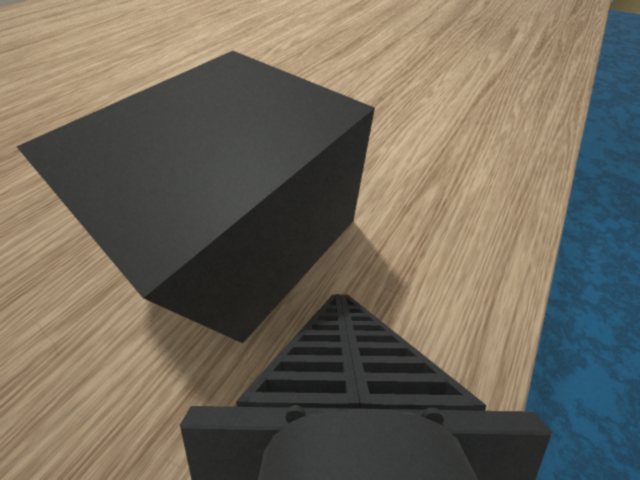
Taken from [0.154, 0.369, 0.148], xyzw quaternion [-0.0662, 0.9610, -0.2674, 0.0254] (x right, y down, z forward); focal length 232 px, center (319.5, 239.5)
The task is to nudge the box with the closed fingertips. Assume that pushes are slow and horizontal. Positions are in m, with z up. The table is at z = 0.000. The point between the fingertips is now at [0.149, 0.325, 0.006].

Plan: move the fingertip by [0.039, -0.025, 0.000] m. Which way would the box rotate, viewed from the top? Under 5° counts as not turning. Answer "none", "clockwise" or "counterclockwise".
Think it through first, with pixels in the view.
The push goes from [340, 298] to [286, 256].
In the view, it goes mostly left.
The center of mass is at [237, 195]. Projected to the push's height, it's at [254, 230].
The push's line passes through the center of mass.
Pushing left, through the center of mass, slides it with almost no turn.
Answer: none

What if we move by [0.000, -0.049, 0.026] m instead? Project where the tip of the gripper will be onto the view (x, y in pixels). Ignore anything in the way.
[350, 210]

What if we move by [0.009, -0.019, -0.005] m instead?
[328, 272]
